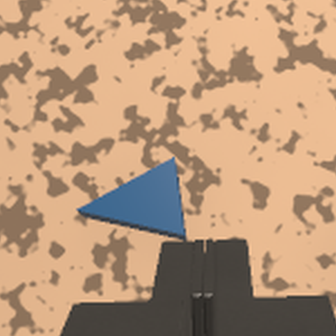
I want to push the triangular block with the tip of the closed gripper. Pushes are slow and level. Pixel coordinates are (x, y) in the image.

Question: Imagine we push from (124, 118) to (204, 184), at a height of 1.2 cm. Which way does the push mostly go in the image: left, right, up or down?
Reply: right

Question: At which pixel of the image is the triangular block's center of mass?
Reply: (147, 204)

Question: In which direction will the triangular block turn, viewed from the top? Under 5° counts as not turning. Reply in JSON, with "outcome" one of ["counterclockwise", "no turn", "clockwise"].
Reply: {"outcome": "clockwise"}
